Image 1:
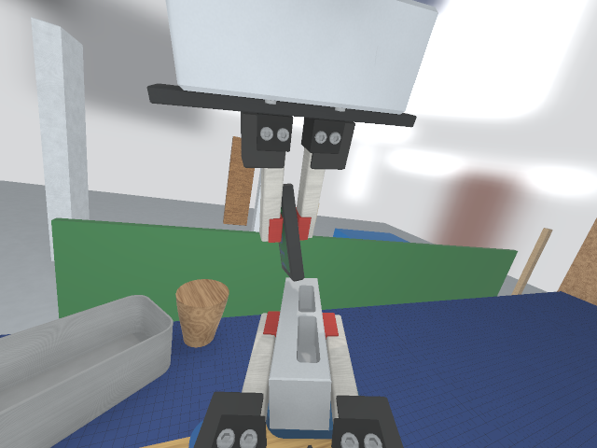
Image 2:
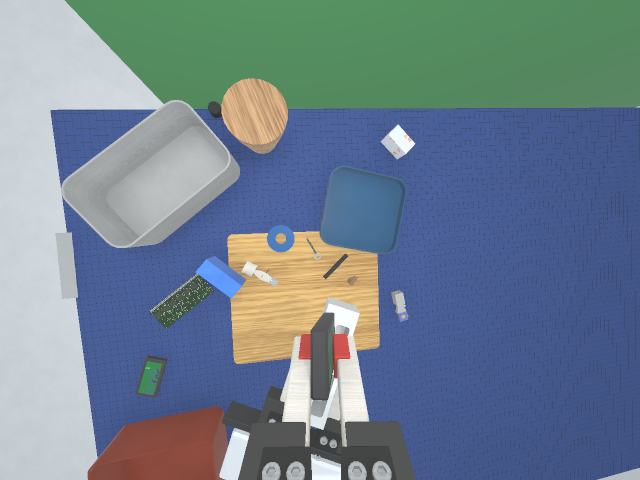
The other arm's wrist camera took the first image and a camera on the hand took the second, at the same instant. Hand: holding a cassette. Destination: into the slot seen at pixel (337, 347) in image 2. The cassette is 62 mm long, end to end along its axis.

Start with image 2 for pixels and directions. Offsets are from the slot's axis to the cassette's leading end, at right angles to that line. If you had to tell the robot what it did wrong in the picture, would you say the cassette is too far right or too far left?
I'd say it's too far left.
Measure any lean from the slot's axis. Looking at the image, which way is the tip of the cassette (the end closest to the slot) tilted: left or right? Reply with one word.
right
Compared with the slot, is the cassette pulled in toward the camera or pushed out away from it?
Pulled in
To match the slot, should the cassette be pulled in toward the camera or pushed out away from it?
Pushed out
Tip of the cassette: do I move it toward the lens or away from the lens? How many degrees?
Toward the lens, 8°
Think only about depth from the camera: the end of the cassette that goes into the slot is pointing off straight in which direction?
Away from the camera
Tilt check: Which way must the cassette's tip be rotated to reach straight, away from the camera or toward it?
The tip must be rotated 8° toward the camera.
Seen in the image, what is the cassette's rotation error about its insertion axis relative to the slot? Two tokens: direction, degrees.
anticlockwise 19
